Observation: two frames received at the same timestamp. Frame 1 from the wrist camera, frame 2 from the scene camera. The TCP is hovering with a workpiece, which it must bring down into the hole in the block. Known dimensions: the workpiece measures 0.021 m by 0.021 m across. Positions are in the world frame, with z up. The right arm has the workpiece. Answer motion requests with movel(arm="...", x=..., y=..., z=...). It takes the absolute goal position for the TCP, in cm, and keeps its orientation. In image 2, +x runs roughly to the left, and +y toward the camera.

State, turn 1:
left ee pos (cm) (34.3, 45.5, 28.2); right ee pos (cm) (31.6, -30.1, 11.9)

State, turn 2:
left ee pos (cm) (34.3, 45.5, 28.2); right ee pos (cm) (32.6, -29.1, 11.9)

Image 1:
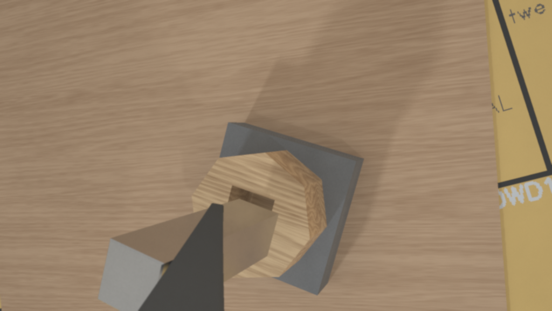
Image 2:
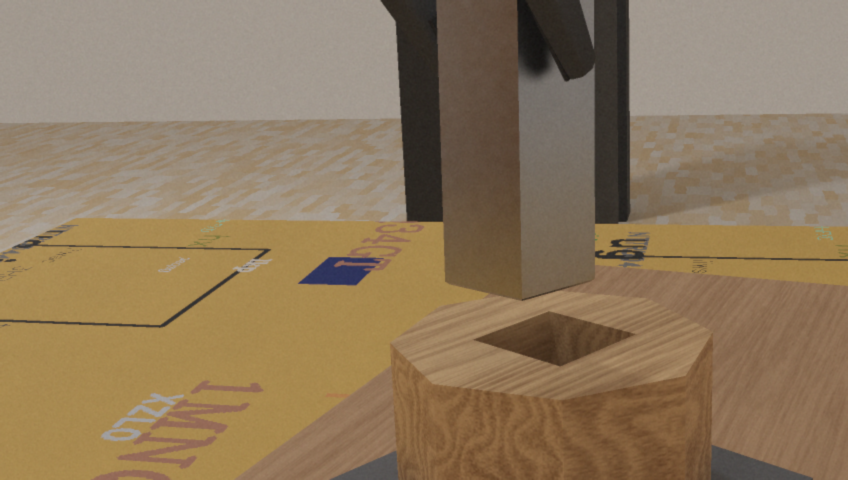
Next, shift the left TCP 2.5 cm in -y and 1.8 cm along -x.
movel(arm="left", x=32.5, y=43.0, z=28.2)

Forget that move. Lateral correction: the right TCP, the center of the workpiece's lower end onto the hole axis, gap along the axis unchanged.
movel(arm="right", x=31.8, y=-29.7, z=11.9)
